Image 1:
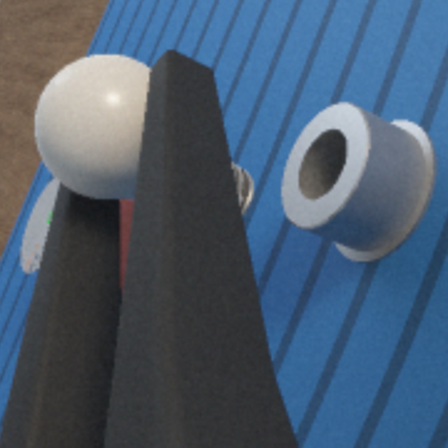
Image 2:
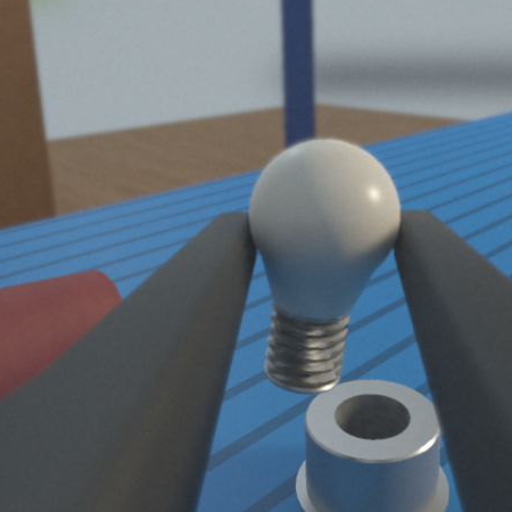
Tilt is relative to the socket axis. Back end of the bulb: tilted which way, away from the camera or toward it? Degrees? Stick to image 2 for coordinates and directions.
Away from the camera, 3°
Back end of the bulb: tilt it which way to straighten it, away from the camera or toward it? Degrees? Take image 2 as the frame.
Toward the camera, 3°
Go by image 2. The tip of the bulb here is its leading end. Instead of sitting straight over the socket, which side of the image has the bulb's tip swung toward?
Left
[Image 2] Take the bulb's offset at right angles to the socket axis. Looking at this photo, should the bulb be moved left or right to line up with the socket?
It should be moved right.
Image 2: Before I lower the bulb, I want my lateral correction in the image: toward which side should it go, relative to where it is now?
The right.
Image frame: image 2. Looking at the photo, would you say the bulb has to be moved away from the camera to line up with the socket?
Yes
